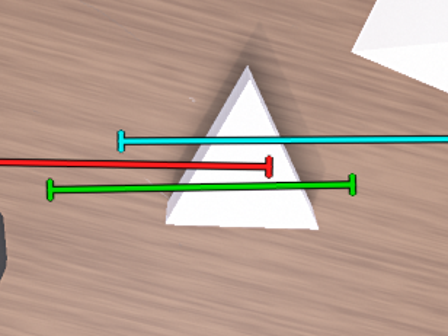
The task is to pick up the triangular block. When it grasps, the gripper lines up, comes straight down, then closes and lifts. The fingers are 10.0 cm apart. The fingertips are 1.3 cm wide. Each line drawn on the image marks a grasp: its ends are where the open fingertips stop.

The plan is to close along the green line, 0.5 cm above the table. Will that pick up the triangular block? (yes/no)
yes
